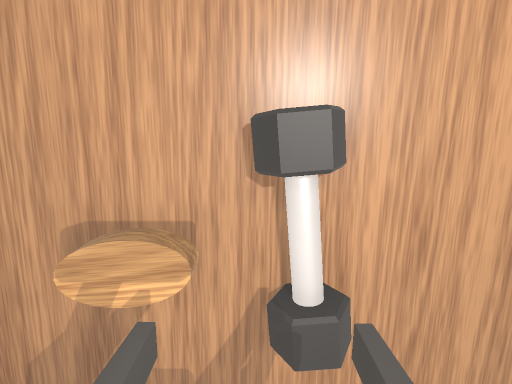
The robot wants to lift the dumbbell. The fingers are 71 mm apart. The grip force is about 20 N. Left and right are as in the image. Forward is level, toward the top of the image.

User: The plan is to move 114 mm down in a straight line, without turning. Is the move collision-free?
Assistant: No
